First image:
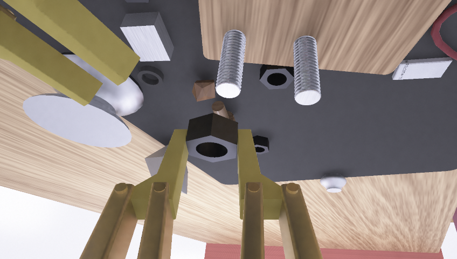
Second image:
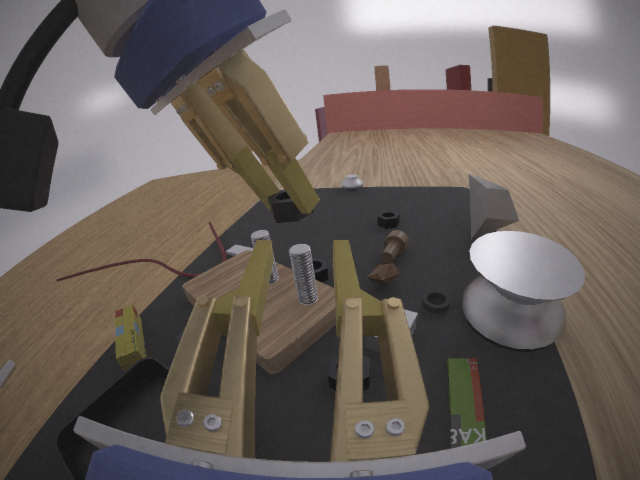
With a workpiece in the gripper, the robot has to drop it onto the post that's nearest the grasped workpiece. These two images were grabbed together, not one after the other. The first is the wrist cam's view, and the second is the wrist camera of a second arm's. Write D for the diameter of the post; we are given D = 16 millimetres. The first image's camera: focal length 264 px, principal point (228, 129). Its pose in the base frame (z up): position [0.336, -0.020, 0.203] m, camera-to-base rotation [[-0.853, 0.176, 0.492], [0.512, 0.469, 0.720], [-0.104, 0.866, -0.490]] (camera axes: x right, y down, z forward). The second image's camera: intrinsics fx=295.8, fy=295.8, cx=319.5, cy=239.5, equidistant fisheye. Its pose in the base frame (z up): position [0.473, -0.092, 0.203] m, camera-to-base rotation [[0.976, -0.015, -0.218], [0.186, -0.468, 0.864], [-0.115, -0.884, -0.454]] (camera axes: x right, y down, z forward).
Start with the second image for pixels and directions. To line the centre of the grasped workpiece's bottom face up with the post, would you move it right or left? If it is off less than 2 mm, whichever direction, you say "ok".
ok
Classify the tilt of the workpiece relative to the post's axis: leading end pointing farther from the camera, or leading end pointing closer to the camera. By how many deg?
0°
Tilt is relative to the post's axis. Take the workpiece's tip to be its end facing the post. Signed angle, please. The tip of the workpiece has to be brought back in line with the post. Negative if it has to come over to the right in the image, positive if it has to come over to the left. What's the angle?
4°
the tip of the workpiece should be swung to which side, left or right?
left
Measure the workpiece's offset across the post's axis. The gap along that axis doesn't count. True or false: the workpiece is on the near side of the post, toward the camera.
True
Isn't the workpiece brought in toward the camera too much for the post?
Yes
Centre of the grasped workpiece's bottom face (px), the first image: (214, 128)
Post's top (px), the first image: (227, 91)
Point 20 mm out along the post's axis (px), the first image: (224, 118)
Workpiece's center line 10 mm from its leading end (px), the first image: (212, 144)
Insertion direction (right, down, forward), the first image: [0.10, -0.87, 0.49]
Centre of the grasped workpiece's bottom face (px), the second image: (292, 213)
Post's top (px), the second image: (299, 248)
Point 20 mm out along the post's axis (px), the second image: (295, 223)
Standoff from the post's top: 30 mm
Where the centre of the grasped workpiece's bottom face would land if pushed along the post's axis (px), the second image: (299, 252)
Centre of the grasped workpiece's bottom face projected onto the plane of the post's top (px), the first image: (220, 85)
